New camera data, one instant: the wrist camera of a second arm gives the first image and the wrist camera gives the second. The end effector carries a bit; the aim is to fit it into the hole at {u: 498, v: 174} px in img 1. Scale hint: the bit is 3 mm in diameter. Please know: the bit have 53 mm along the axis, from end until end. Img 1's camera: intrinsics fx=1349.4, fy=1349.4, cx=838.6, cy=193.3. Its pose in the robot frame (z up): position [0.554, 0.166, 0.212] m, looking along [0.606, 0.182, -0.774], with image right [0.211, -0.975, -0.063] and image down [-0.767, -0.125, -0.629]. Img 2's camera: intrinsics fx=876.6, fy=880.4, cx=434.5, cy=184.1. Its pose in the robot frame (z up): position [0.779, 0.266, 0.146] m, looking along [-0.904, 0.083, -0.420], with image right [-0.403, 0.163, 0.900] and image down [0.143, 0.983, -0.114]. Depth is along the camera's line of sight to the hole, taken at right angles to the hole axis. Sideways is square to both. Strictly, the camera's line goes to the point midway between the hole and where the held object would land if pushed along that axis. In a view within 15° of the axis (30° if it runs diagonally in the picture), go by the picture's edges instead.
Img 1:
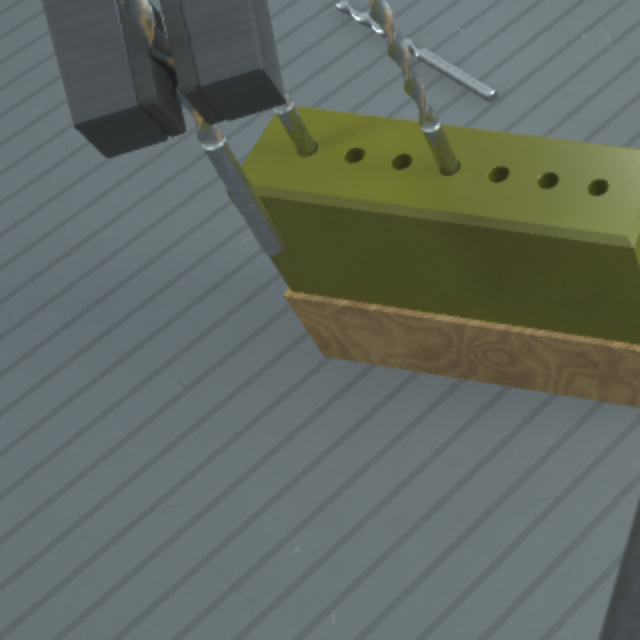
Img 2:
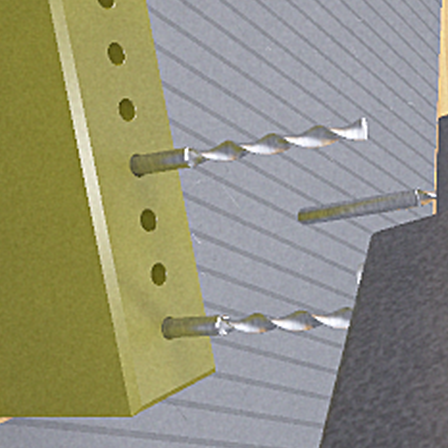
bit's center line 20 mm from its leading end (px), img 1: x=223, y=158
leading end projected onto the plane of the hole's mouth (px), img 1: x=299, y=287
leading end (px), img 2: x=301, y=217
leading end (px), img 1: x=274, y=248
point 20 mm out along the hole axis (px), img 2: x=234, y=88
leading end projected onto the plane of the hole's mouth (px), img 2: x=255, y=222
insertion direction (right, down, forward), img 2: [-0.90, 0.11, 0.42]
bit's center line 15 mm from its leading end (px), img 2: x=374, y=204
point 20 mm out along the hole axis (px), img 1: x=463, y=88
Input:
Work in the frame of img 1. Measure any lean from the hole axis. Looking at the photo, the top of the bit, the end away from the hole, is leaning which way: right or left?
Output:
right
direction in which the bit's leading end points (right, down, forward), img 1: [0.02, 0.63, 0.77]
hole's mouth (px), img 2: x=127, y=110
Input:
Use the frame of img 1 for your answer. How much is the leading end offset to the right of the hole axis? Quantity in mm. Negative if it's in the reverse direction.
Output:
-34.1
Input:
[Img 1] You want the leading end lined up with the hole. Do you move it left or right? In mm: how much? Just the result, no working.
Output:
34.1 mm right
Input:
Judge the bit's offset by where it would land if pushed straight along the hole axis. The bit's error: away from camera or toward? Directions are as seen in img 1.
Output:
Toward the camera.
